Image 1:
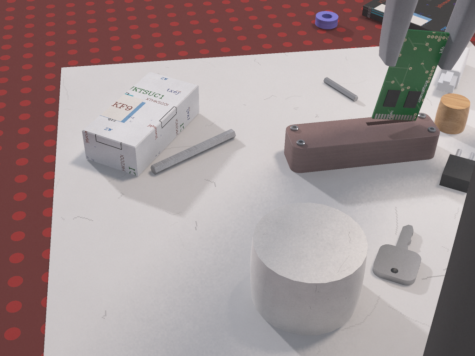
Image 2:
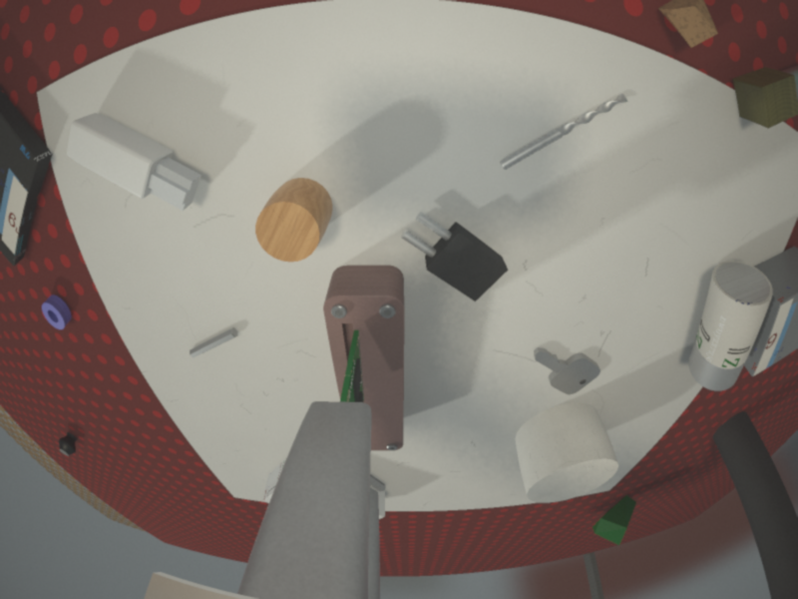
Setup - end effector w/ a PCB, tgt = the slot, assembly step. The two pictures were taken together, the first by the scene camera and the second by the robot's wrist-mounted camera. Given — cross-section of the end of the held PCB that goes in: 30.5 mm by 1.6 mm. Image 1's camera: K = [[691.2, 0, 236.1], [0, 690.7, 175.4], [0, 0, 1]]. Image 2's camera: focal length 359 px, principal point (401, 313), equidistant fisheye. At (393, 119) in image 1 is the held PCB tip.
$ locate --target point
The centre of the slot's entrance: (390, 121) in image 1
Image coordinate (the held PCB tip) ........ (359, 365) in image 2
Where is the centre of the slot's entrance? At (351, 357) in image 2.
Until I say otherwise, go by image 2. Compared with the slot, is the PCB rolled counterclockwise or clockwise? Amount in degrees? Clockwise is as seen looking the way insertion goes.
0°
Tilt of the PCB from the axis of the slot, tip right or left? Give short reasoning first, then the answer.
Tip at (359, 365)
10 mm back along its center line: (356, 384)
If it were straight, that would be at (357, 387)
The difference has a component of 0.9 px left
At about 2.97 px/mm, that's 0.9 / 2.97 = 0.3 mm
Its back end leans asin(0.3 / 10) = 2° that way, so its tip points right
=> Right
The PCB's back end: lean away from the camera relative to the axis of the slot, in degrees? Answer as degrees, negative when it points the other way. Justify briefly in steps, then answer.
Tip at (359, 365)
10 mm back along its center line: (356, 384)
If it were straight, that would be at (357, 387)
The difference has a component of 2.9 px towards the camera
At about 1.87 px/mm, that's 2.9 / 1.87 = 1.6 mm
Its back end leans asin(1.6 / 10) = 9° that way, so its tip points away from the camera
=> -9
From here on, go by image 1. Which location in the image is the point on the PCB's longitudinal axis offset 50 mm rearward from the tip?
(419, 48)
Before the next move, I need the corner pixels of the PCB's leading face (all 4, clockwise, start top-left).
(371, 117), (414, 119), (415, 120), (372, 118)
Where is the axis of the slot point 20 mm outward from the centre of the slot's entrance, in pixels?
(395, 95)
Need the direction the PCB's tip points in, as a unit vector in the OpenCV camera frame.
[-0.17, 0.79, 0.60]
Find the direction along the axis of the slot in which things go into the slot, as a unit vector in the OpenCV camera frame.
[-0.02, 0.77, 0.63]
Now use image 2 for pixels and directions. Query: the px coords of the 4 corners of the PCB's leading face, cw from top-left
(354, 329), (358, 329), (364, 396), (360, 396)
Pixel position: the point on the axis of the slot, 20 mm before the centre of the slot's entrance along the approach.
(346, 401)
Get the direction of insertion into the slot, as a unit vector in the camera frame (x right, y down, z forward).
[-0.01, -0.63, 0.78]
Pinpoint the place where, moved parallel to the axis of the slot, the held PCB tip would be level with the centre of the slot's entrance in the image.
(360, 357)
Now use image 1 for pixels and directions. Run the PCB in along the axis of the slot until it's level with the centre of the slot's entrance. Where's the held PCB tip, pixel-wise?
(392, 124)
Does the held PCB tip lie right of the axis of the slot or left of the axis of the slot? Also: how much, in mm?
Right, 1.5 mm
